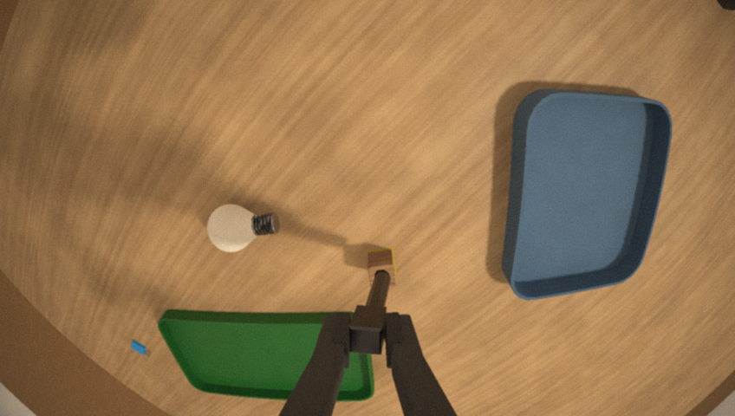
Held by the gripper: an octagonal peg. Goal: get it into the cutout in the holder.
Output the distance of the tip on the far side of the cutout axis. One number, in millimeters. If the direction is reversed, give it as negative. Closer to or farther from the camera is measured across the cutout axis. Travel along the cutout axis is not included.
-6
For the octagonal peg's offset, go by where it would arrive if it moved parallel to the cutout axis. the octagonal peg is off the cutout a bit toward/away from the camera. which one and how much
toward, 6 mm
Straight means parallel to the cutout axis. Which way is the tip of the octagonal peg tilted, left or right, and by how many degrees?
Right, 7 degrees
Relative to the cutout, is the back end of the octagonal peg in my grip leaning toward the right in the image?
No
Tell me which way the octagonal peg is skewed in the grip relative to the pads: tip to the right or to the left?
right
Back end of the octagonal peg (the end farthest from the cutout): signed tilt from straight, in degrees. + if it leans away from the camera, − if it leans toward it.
-3°
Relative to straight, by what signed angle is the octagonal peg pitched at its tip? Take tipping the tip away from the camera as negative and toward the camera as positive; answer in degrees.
-3°
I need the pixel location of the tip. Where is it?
[382, 278]
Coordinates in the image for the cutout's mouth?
[381, 276]
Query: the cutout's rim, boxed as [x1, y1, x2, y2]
[373, 269, 389, 284]
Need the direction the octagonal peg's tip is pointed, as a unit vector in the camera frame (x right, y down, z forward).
[0.15, -0.20, 0.97]
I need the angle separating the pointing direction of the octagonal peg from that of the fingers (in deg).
9°
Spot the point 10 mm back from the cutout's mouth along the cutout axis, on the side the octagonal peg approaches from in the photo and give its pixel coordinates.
[381, 284]
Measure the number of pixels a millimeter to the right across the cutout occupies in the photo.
1.6
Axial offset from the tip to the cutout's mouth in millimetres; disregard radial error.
14 mm
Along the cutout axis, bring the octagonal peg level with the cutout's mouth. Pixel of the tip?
[382, 268]
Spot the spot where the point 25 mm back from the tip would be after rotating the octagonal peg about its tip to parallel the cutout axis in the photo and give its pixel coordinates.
[383, 300]
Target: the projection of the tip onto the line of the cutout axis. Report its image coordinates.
[381, 287]
